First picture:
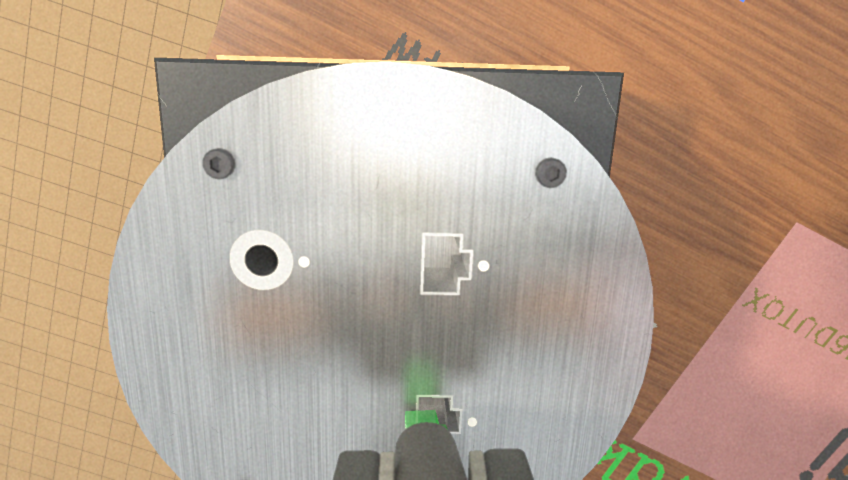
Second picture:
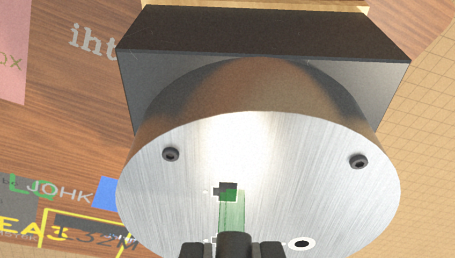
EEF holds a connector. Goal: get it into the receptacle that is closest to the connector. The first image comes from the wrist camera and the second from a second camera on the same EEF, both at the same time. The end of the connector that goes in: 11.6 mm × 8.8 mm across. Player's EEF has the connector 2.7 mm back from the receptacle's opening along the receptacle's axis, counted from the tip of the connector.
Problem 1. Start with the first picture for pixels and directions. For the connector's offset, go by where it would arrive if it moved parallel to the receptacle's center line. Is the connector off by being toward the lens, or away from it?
Away from the lens, 2 mm.

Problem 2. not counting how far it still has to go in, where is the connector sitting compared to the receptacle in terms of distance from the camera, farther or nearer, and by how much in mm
farther, 2 mm

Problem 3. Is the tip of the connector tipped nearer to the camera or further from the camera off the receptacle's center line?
Further

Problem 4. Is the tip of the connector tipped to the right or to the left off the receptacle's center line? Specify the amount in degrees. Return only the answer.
Left, 3 degrees

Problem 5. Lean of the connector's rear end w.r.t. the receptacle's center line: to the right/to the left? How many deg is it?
Right, 3 degrees

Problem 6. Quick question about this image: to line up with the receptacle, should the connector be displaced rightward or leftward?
It should be displaced rightward.

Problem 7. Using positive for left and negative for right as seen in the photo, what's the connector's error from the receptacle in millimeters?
+3 mm

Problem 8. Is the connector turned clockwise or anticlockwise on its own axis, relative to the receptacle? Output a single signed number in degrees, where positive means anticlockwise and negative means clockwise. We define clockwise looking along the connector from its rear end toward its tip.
3

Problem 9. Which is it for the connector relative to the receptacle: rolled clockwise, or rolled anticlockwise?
Anticlockwise
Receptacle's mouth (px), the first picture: (433, 420)
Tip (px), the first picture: (420, 436)
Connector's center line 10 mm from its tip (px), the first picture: (424, 456)
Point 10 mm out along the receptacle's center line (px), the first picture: (436, 451)
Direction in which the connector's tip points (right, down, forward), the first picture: [-0.05, -0.02, 1.00]
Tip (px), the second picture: (235, 194)
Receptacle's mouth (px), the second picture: (227, 192)
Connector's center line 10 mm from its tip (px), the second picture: (234, 222)
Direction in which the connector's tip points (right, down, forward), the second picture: [0.06, -0.83, 0.56]
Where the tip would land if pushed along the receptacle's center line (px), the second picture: (235, 189)
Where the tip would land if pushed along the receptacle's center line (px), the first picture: (420, 428)

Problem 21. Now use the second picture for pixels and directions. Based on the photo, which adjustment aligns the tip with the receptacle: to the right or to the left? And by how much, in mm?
Left, 3 mm
